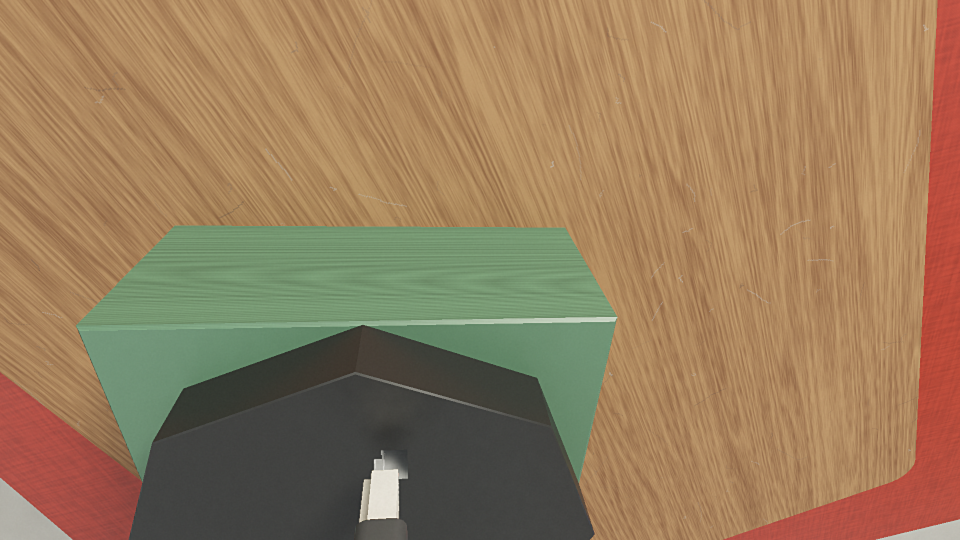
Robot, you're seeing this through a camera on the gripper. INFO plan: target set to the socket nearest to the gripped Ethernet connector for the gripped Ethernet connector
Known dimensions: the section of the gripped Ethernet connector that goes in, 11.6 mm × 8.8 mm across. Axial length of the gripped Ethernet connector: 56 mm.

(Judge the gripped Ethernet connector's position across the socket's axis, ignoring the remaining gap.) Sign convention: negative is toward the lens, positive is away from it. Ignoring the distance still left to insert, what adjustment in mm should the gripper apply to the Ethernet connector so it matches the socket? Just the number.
3

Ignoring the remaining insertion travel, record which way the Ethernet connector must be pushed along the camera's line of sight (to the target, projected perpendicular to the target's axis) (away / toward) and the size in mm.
Away, 3 mm

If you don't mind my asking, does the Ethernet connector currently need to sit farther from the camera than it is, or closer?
farther

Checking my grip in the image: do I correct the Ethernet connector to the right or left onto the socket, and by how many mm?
Right, 2 mm
